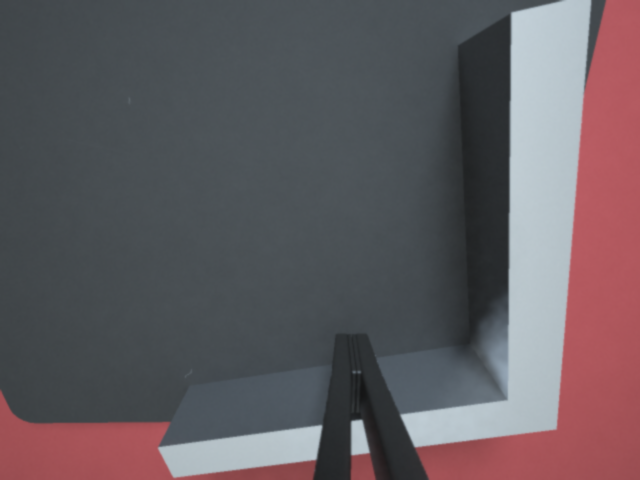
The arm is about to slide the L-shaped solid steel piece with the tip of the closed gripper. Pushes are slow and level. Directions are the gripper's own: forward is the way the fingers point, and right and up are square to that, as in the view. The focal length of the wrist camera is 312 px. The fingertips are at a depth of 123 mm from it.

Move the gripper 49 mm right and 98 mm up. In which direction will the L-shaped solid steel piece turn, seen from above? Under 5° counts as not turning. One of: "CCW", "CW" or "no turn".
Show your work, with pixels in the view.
The push goes from (351, 352) to (531, 71).
In the view, it goes mostly up.
The center of mass is at (411, 336).
The push's line passes left of the center of mass.
Pushing up, left of the center of mass, turns it clockwise.
Answer: CW
